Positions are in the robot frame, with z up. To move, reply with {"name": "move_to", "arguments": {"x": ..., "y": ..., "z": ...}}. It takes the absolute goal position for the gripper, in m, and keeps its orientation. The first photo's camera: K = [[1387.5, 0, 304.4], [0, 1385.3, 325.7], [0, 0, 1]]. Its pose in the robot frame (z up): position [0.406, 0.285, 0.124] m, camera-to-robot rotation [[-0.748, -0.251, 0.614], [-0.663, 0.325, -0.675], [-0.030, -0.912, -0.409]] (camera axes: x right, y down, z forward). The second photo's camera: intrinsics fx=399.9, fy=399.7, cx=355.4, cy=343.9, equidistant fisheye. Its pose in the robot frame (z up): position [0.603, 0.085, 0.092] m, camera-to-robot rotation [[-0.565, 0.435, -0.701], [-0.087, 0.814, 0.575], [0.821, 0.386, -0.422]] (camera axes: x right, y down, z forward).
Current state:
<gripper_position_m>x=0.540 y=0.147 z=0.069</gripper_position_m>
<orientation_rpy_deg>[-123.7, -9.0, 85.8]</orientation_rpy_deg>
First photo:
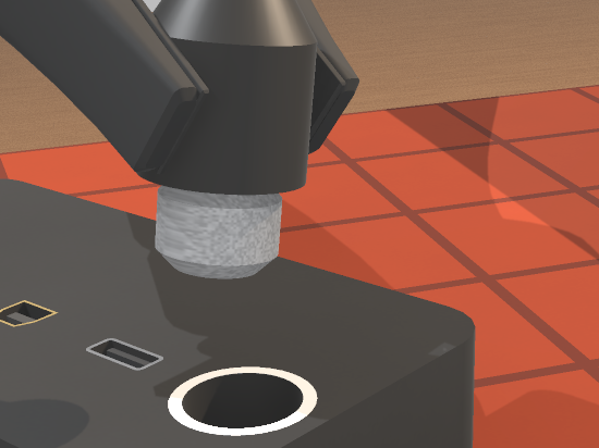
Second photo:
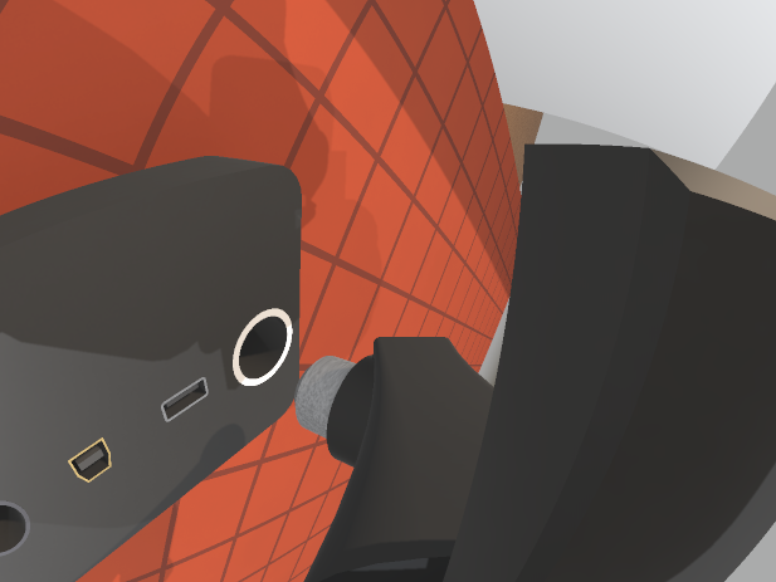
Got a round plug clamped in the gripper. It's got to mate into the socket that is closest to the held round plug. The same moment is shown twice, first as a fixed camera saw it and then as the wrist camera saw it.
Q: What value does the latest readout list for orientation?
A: [-123.7, -9.0, 85.8]
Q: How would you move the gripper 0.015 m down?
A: {"name": "move_to", "arguments": {"x": 0.540, "y": 0.147, "z": 0.054}}
